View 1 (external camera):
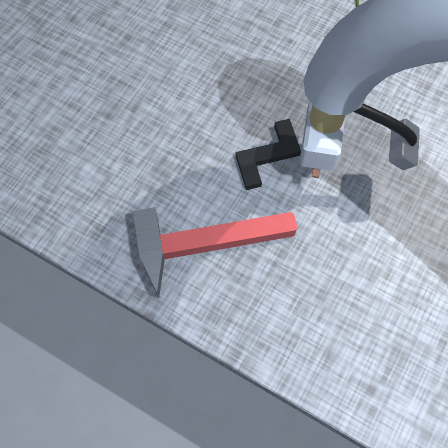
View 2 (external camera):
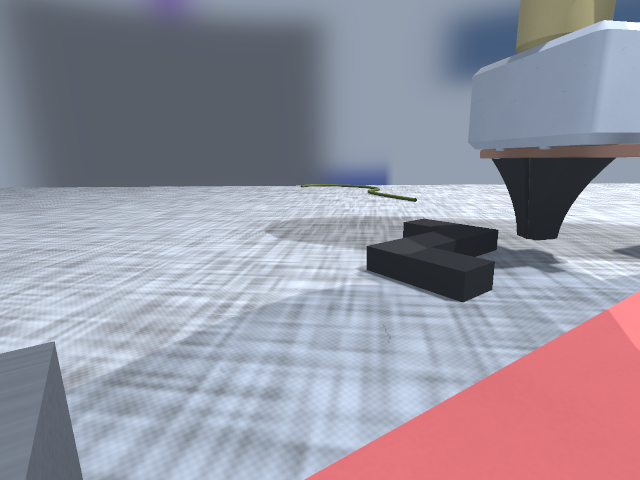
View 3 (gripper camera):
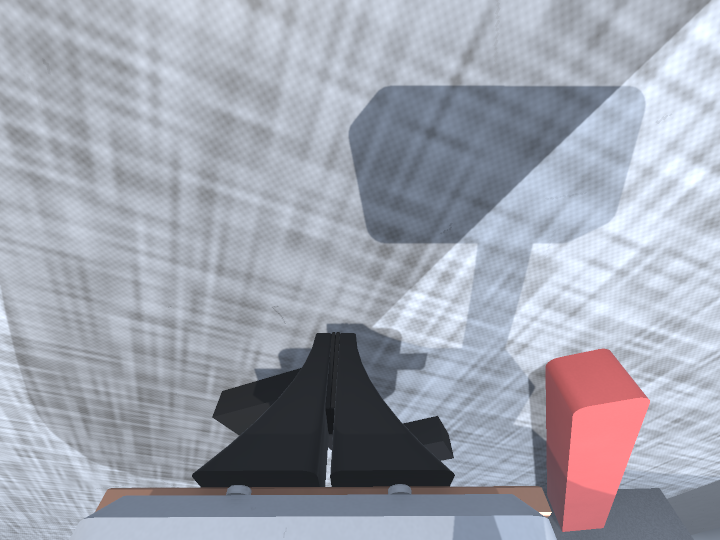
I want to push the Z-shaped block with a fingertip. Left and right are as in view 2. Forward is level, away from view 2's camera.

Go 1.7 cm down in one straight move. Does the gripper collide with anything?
Yes
